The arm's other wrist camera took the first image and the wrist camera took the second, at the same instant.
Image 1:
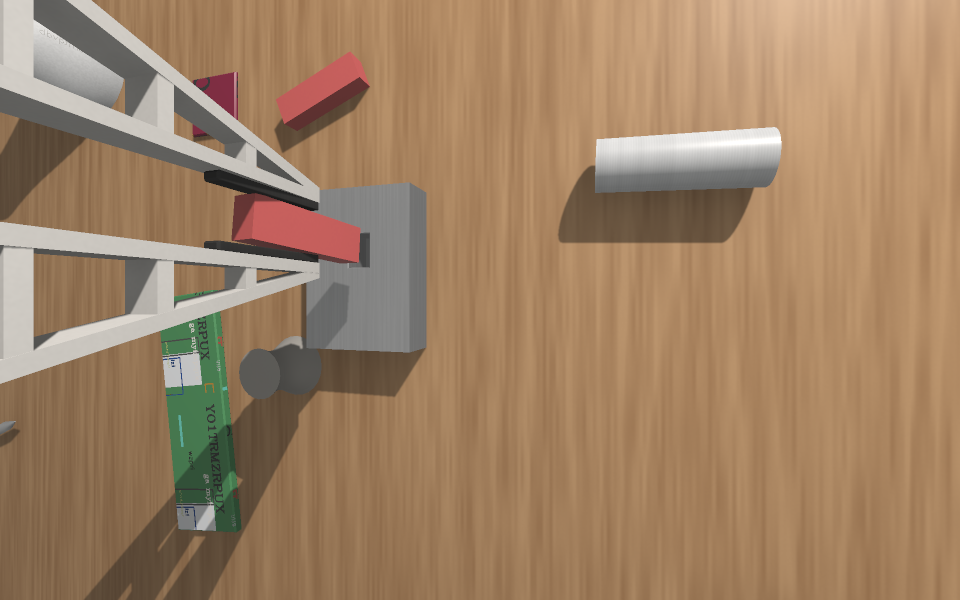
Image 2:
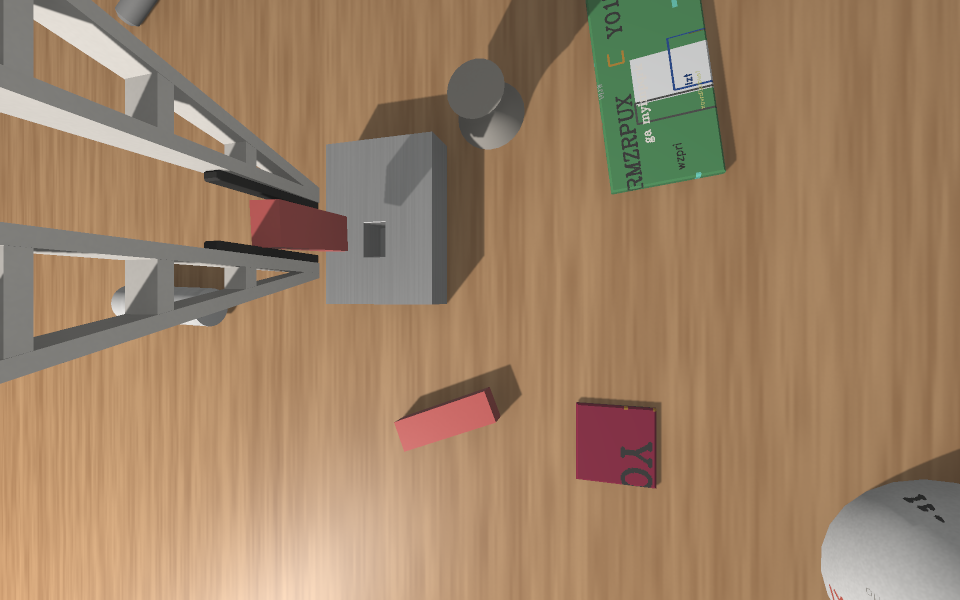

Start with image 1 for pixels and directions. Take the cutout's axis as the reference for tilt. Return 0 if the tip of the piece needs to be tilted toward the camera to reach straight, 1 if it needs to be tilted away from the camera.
1

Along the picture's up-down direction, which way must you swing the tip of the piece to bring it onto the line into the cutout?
Upward

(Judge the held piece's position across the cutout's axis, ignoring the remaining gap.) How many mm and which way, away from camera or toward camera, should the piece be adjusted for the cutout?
5.6 mm away from the camera.

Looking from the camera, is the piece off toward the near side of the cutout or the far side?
Near side

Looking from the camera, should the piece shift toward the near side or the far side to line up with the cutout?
Far side

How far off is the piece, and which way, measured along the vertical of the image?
1.0 mm toward the top
